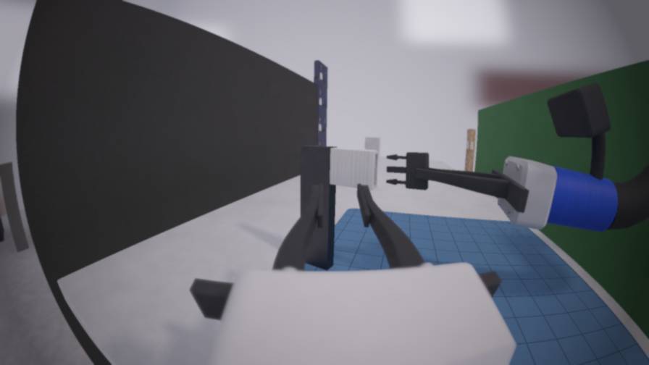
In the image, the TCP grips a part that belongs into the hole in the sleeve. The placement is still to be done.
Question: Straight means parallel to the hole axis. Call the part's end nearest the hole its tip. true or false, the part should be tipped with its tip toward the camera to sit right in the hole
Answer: true
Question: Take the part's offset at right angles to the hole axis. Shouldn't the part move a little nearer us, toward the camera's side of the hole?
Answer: Yes
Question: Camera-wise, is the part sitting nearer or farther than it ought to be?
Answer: farther
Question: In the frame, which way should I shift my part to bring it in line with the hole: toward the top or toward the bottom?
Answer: bottom
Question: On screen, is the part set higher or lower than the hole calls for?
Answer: higher
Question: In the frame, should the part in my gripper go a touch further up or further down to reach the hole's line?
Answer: down
